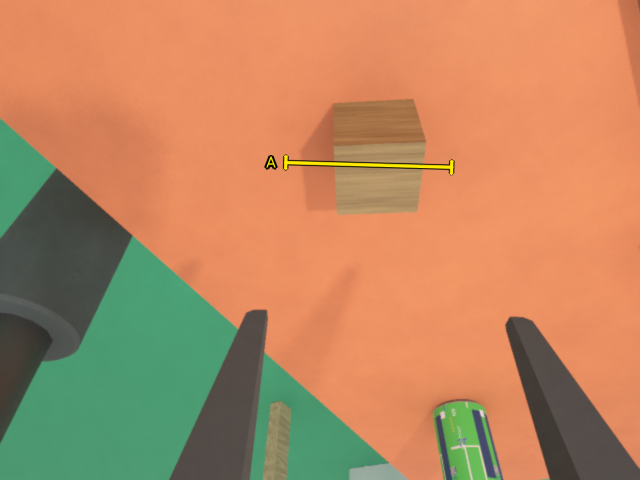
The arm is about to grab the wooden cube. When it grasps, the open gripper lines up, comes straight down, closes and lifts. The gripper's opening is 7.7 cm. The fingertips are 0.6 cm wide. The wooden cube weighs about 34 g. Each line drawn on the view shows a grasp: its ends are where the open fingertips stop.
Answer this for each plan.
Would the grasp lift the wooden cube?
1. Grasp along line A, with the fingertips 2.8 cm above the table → Yes.
